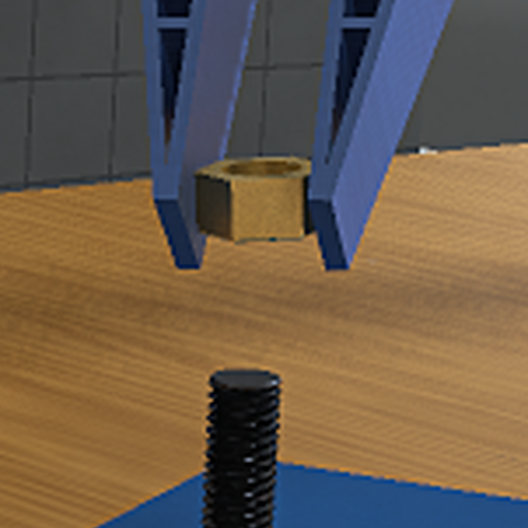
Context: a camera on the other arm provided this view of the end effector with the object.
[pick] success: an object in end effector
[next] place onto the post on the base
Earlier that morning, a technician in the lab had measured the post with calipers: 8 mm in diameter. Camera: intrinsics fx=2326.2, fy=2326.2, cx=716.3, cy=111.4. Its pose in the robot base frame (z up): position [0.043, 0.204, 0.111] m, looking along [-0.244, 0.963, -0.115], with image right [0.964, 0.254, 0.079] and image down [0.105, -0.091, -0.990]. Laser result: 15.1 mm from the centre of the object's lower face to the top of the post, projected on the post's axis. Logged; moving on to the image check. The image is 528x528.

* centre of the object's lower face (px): (264, 229)
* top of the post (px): (245, 376)
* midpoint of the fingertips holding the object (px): (252, 235)
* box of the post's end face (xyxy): [209, 368, 281, 385]
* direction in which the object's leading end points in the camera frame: [0.00, 0.99, 0.16]
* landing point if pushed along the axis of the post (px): (256, 363)
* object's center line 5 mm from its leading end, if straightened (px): (266, 184)

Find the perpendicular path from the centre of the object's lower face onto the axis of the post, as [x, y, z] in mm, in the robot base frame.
[1.6, -5.9, 0.0]

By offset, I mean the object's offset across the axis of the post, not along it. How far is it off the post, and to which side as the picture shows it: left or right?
1.0 mm to the right

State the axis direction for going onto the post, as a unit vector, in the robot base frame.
[0.00, 0.00, -1.00]

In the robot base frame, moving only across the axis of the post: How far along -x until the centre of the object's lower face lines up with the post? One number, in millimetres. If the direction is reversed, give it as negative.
-1.6

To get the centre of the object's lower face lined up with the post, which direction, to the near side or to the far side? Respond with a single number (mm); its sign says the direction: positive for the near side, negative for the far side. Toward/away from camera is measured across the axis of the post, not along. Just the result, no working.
6.1

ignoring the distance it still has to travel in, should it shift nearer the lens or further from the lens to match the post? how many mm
nearer the lens, 6.1 mm

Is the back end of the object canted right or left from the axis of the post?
left
